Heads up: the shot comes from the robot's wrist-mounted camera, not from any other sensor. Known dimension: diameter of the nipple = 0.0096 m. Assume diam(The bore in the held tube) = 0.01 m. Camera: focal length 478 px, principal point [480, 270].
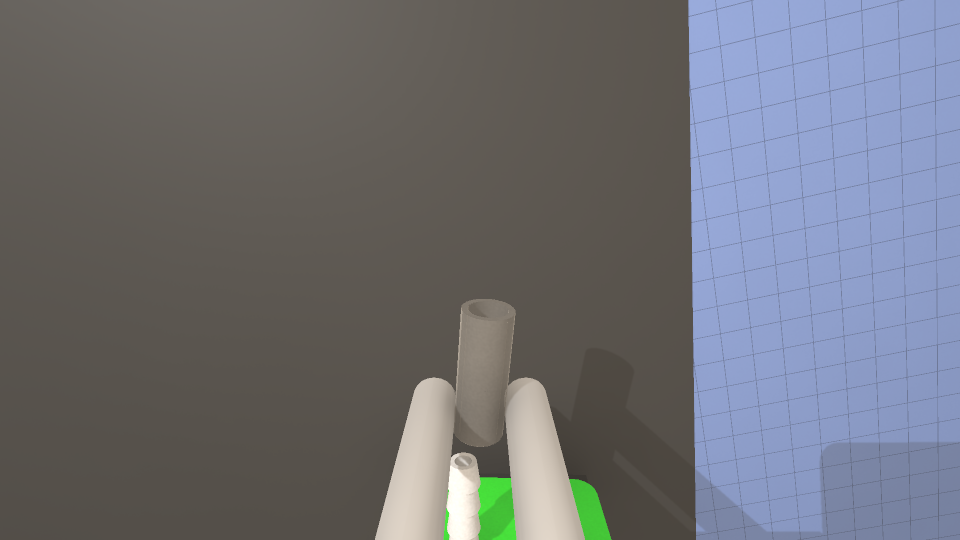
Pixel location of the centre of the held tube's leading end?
[478, 431]
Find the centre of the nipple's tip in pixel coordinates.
[463, 460]
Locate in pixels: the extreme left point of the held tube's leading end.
[453, 429]
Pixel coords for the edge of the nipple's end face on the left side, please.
[449, 461]
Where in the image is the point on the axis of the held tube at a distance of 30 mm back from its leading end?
[486, 328]
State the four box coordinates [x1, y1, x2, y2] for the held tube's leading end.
[453, 415, 502, 447]
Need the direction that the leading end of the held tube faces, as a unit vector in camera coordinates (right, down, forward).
[-0.07, 0.94, 0.32]
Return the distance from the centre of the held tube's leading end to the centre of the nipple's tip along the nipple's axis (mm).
11 mm
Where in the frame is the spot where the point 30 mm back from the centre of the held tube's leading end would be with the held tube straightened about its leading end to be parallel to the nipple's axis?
[478, 324]
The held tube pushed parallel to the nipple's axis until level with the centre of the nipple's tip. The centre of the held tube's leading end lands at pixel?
[478, 466]
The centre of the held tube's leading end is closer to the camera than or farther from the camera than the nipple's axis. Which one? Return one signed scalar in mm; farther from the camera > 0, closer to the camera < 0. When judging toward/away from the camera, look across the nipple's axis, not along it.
-3
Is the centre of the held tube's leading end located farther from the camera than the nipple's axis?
No
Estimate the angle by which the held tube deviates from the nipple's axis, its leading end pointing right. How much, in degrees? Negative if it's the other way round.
-4
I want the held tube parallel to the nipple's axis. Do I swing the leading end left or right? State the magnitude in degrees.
Right, 4°
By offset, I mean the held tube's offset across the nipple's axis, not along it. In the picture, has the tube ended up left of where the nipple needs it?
No
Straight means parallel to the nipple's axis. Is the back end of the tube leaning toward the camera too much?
Yes
